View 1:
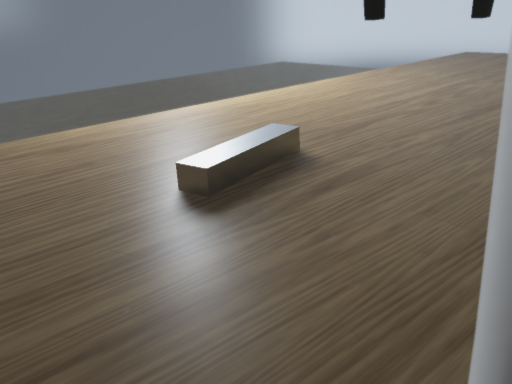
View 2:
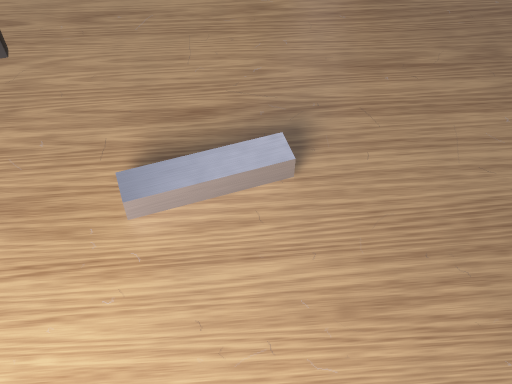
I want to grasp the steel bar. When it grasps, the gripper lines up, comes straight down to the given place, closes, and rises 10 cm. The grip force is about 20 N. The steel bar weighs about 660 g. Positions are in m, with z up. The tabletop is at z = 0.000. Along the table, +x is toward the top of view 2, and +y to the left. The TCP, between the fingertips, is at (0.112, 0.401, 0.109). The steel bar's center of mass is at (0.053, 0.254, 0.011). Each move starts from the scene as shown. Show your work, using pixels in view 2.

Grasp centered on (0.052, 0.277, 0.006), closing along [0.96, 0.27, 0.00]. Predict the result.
Open fingertips: (169, 142) and (188, 219)
Their height above the table: 0.006 m
Way in: clear.
The fingers overlap it by 0.015 m from their tips.
Width at the pads: 0.029 m
Once gripped, the pads press on it head-on.
Weight: about 660 g
Center of mass: (207, 174), 0.022 m horizontally from the middle of where it's gripped
The pads can hold that.
Answer: It's held firmly, and lifts cleanly.

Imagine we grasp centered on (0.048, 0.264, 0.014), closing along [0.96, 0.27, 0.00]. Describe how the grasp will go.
Open fingertips: (183, 139) and (204, 218)
Their height above the table: 0.014 m
Way in: clear.
The fingers overlap it by 0.007 m from their tips.
Width at the pads: 0.030 m
Once gripped, the pads press on it head-on.
Weight: about 660 g
Center of mass: (207, 174), 0.011 m horizontally from the middle of where it's gripped
The pads can hold that.
Answer: It's held firmly, and lifts cleanly.
